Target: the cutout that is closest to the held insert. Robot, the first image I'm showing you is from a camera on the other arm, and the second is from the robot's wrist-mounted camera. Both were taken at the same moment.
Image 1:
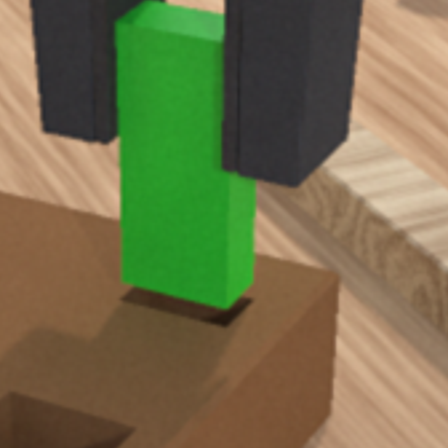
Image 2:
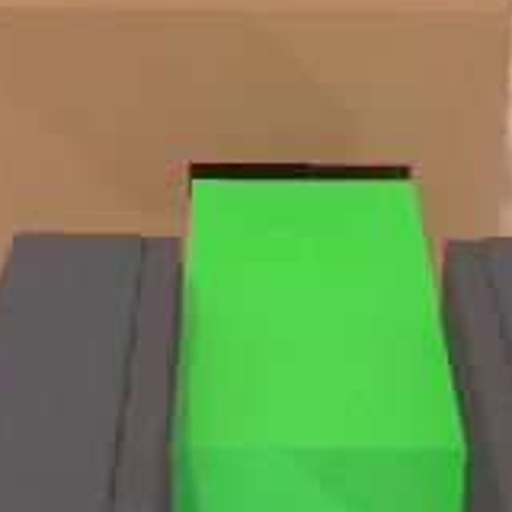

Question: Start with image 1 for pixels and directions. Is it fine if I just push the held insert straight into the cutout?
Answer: Yes. It's lined up and straight, so push it straight in.
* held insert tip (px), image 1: (187, 282)
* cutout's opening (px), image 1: (186, 299)
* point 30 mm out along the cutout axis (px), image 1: (187, 108)
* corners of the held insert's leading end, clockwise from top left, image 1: (121, 282), (149, 257), (253, 282), (226, 309)
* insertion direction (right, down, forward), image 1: [0.04, 0.77, 0.63]
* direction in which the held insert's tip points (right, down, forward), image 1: [0.04, 0.77, 0.63]
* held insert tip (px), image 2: (301, 229)
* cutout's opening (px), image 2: (299, 215)
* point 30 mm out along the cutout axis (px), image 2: (309, 404)
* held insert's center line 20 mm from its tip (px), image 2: (308, 351)
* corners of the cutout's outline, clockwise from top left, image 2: (188, 163), (412, 164), (407, 267), (189, 265)
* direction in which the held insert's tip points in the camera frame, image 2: [0.03, -0.39, 0.92]
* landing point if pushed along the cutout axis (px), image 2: (300, 214)
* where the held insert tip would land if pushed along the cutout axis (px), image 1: (187, 299)
